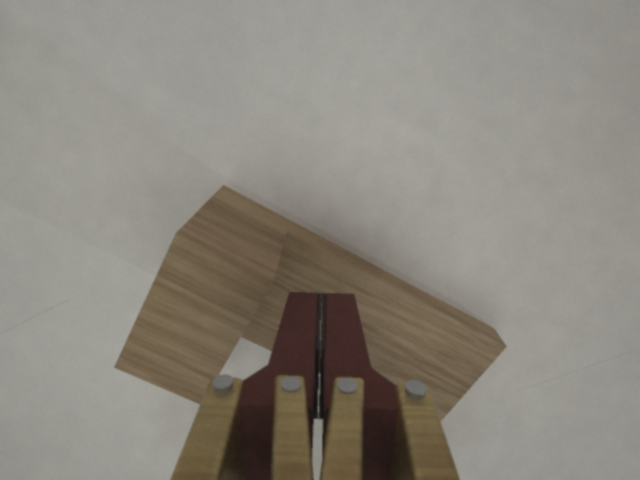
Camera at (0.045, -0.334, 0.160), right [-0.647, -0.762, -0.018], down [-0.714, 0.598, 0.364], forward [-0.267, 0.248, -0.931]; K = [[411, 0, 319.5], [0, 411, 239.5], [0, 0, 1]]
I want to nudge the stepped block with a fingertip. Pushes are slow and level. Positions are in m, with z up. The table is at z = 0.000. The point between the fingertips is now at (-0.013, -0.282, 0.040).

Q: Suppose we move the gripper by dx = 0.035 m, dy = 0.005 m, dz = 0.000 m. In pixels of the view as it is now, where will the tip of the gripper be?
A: (238, 259)

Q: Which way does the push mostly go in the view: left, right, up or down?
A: left

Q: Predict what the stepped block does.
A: It slides, and turns counterclockwise by about 15° (seen from above).
